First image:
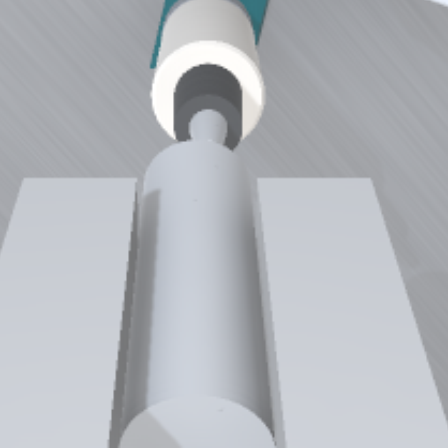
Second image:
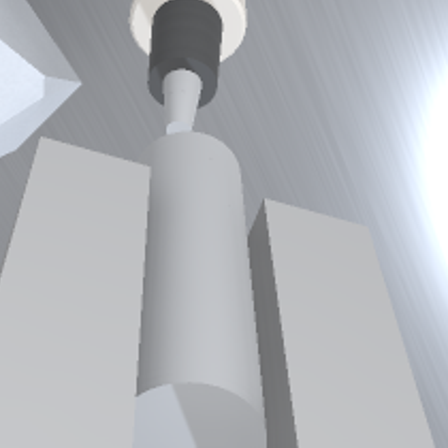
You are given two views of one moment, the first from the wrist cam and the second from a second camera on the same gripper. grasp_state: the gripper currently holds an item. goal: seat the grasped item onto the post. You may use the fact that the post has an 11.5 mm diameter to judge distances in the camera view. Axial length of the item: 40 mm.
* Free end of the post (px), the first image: (208, 152)
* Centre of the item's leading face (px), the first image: (197, 184)
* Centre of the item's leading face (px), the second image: (187, 175)
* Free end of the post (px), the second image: (178, 130)
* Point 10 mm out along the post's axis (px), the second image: (174, 184)
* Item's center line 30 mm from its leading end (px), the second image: (188, 356)
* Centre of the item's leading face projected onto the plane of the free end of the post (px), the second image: (190, 129)
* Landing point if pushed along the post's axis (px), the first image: (197, 158)
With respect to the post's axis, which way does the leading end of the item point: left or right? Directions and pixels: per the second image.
Left
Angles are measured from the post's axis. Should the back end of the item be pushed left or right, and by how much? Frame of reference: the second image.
Left, 2.3°
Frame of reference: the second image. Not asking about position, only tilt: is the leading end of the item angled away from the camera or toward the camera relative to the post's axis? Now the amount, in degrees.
Away, 11.5°
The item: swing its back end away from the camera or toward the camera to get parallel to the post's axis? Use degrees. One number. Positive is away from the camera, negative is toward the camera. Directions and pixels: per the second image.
11.5
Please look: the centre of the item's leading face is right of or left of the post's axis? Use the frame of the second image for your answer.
Right
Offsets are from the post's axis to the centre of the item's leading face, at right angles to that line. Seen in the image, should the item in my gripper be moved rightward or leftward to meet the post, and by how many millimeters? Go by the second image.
Leftward, 2 mm
